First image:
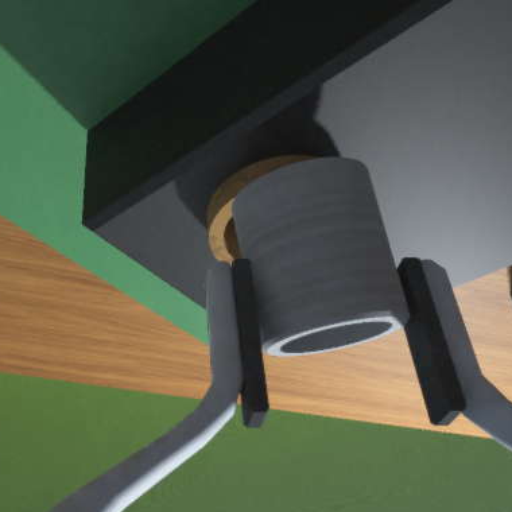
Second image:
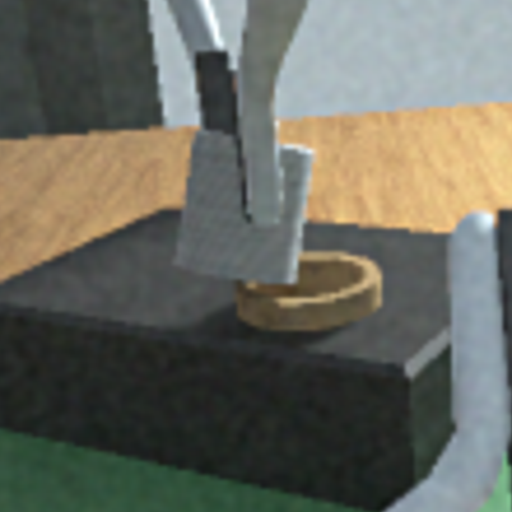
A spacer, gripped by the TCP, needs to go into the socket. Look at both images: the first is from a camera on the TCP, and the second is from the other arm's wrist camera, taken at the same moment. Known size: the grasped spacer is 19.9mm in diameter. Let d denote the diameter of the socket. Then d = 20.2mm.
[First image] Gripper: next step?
Swing the spacer's rear end 3 deg to the left and 19 deg nearer to the camera, pivoting on its leading end. Shift the spacer 0.32 cm to the left and 1.21 cm further from the camera. Then slide it straight in.

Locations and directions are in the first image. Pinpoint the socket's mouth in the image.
(284, 233)

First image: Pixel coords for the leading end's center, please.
(298, 193)

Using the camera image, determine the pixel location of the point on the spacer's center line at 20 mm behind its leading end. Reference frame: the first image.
(331, 324)

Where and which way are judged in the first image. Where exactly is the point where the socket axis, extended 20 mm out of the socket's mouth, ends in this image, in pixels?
(302, 335)

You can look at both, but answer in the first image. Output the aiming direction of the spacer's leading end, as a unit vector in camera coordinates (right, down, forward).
[-0.16, -0.95, 0.26]

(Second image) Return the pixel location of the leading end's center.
(235, 272)

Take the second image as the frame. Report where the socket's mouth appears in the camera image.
(307, 277)

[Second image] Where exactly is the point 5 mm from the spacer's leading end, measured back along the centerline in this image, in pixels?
(239, 242)

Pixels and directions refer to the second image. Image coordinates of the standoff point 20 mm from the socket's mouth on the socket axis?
(296, 162)

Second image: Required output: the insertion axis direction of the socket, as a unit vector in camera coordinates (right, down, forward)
[0.07, 0.92, 0.38]

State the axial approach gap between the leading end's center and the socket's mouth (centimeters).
0.34 cm

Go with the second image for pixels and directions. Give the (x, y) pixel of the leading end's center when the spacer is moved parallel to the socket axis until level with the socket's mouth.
(237, 291)

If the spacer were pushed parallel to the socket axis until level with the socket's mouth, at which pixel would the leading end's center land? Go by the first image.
(295, 177)

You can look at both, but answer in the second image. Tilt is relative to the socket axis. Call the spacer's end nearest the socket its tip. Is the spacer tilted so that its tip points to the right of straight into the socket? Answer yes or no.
no

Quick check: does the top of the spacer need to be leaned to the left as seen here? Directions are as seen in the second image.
Yes.
